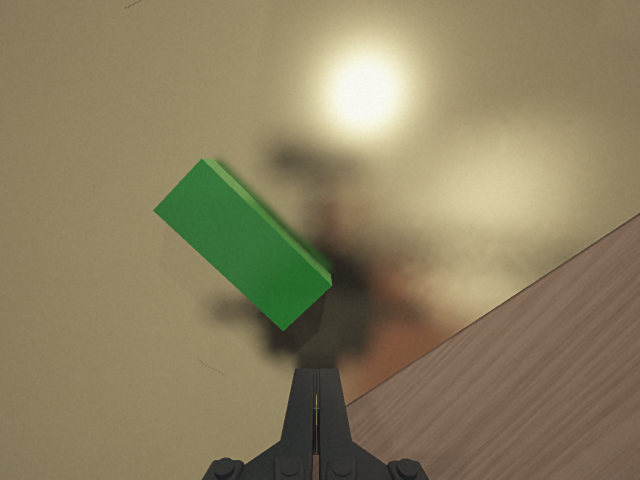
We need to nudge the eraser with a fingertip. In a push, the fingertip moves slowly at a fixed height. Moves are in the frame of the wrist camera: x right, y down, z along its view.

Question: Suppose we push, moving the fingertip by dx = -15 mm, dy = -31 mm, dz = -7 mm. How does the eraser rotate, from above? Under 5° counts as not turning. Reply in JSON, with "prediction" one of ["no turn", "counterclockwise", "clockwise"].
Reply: {"prediction": "no turn"}
